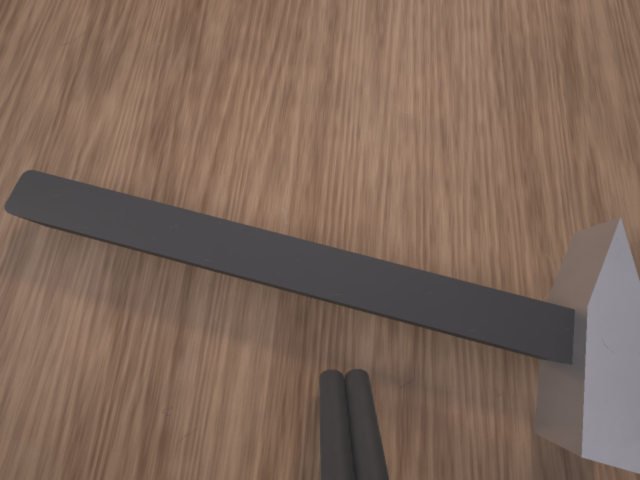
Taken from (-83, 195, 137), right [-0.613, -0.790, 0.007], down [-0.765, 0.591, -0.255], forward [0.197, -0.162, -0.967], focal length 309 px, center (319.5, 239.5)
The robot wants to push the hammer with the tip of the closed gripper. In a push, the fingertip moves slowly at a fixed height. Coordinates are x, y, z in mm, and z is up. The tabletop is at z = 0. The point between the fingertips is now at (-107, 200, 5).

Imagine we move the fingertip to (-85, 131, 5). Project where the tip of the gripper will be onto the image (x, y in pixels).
(434, 234)

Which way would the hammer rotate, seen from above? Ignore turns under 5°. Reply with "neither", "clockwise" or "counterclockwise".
clockwise

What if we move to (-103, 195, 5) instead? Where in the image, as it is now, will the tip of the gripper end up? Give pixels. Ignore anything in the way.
(347, 362)

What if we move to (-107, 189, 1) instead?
(363, 361)
